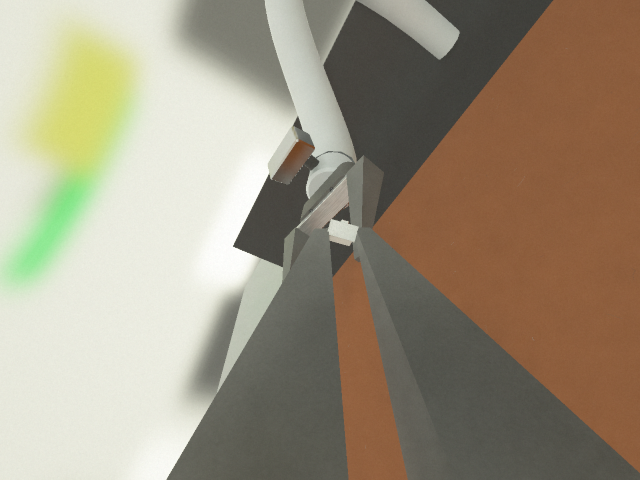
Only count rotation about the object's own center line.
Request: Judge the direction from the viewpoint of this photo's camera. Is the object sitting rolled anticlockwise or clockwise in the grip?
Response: clockwise
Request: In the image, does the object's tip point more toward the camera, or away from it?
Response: away
